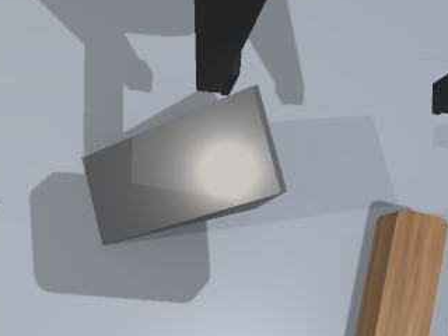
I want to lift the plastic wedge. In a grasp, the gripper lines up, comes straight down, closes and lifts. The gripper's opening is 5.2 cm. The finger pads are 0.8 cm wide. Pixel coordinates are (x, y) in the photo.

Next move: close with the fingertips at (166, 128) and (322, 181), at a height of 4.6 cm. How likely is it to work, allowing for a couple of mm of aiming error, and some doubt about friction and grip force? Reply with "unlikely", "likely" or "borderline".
unlikely
